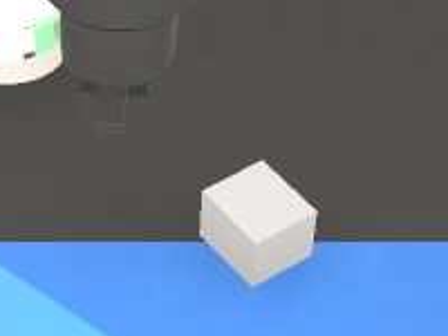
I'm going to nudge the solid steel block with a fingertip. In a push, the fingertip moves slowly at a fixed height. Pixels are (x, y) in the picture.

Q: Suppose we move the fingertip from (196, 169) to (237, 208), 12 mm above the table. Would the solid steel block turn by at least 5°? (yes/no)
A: no
